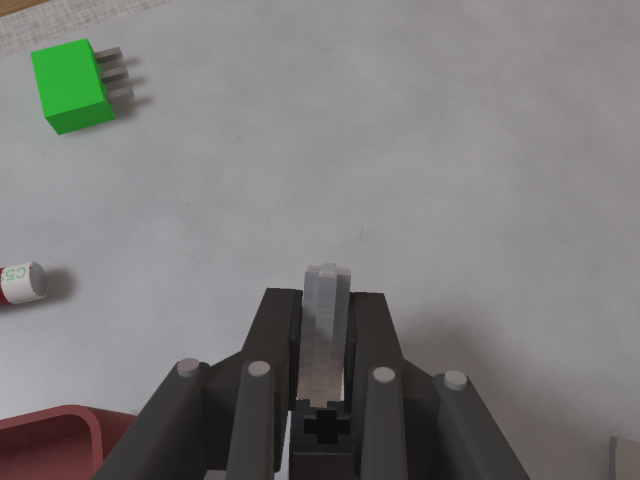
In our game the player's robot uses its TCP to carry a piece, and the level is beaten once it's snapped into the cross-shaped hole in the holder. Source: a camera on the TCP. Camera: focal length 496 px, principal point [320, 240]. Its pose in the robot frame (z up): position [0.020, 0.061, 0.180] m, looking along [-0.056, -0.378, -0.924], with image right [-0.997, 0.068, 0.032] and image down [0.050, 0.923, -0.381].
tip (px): [318, 397]
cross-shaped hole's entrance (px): [327, 424]
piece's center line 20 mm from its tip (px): [323, 334]
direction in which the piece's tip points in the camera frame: [-0.07, 0.97, 0.23]
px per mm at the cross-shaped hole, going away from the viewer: 2.5
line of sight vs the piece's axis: 59°
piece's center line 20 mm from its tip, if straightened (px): [321, 340]
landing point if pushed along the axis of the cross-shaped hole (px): [317, 421]

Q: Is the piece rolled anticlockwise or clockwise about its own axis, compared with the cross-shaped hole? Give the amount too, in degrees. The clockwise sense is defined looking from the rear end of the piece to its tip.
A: 2° clockwise

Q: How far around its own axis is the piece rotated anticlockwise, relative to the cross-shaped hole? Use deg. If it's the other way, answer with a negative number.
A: -2

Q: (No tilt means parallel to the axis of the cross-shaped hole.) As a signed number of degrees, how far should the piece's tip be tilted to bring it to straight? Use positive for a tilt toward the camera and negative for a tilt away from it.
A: -10°

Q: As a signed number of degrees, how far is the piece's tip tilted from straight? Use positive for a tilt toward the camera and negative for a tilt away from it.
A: +10°

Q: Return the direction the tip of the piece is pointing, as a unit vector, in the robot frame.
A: [0.10, 0.81, -0.58]

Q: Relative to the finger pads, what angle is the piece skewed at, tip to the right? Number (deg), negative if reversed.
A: -2

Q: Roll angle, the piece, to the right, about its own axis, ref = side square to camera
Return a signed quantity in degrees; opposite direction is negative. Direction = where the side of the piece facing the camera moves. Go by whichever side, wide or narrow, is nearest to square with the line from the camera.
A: +1

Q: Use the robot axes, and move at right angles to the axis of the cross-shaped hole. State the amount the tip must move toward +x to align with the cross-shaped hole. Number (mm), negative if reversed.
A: -2.8

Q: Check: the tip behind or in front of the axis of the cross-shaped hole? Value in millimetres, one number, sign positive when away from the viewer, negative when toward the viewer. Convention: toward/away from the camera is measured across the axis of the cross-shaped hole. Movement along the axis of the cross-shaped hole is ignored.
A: +0.9

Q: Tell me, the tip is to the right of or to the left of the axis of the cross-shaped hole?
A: left

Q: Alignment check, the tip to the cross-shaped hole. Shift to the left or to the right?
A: right

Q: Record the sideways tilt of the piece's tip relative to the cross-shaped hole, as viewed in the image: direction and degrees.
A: Left, 2°

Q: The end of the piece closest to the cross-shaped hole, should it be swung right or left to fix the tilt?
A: It should be swung right.

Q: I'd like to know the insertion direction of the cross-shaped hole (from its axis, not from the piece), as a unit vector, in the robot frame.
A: [0.06, 0.70, -0.71]
